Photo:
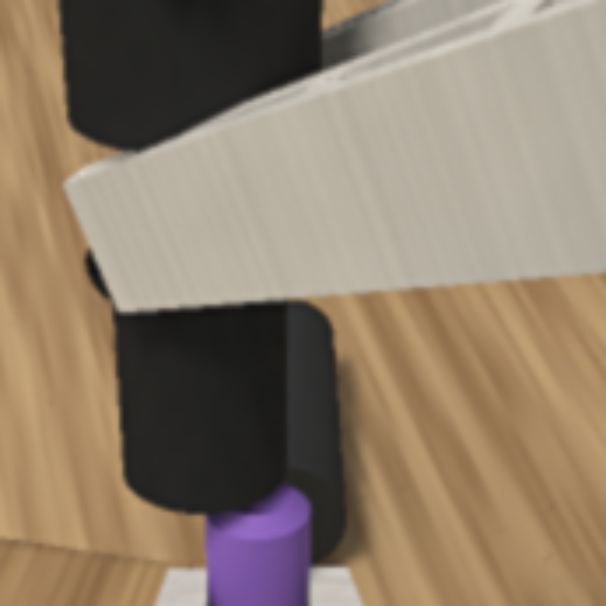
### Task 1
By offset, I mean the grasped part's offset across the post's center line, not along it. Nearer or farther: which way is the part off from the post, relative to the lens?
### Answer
Farther
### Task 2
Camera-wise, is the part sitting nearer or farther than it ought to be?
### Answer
farther
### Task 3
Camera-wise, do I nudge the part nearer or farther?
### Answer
nearer
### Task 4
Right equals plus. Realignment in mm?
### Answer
5 mm
